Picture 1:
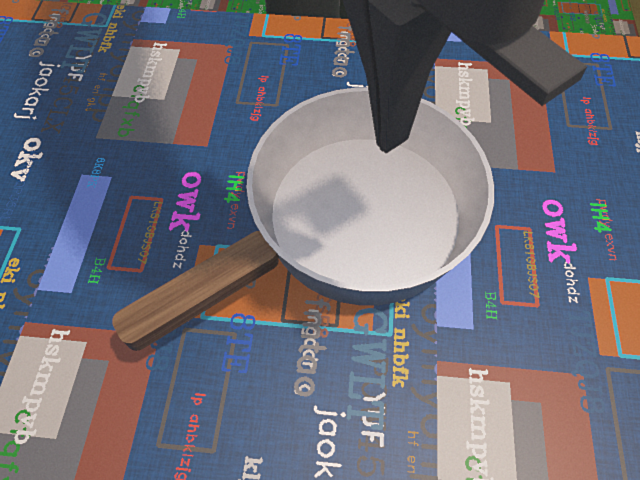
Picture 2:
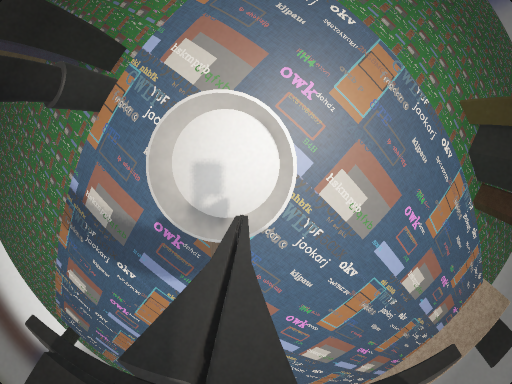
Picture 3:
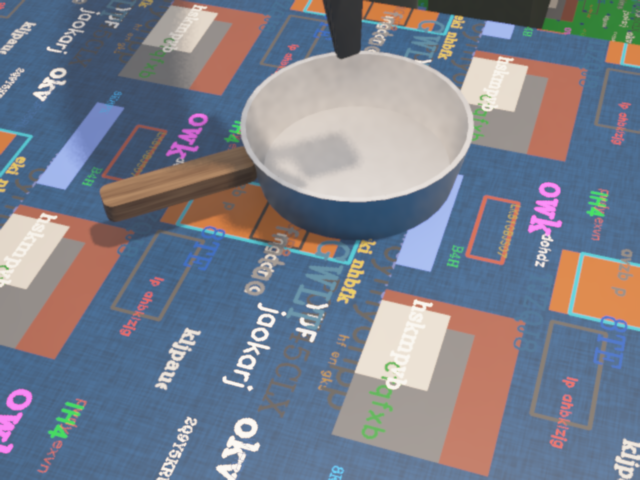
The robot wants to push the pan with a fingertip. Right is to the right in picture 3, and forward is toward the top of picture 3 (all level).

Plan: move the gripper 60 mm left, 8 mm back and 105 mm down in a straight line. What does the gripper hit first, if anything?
The pan
